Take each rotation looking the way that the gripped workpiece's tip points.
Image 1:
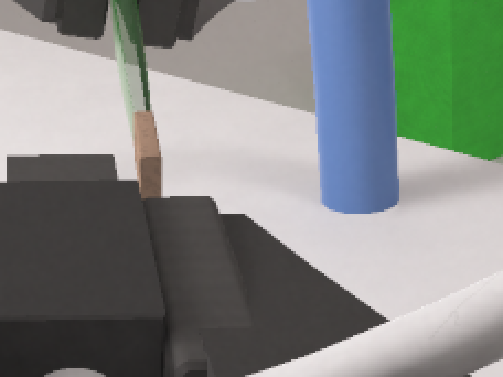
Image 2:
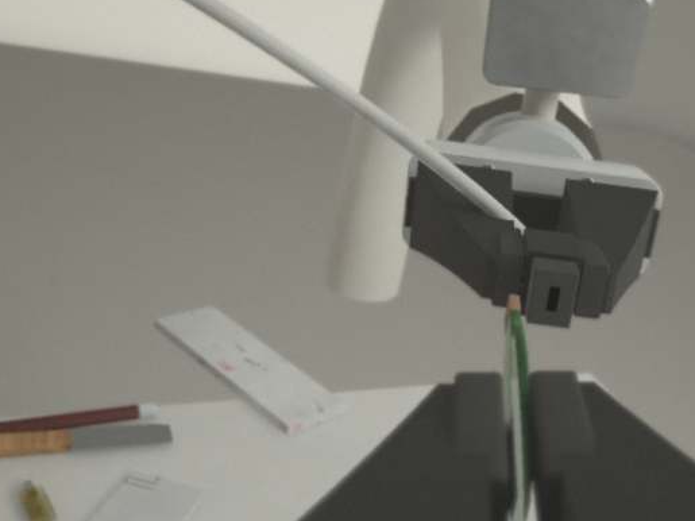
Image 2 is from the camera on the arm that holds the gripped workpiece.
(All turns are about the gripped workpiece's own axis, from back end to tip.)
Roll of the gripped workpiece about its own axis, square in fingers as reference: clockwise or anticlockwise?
clockwise
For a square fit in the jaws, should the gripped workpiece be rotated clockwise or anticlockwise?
anticlockwise
